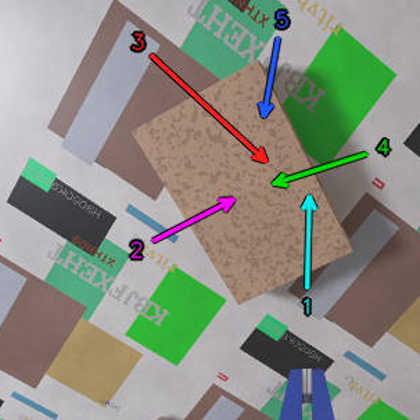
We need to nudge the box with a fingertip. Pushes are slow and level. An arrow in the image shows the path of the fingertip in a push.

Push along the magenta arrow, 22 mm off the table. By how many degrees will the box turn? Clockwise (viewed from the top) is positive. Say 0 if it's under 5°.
0
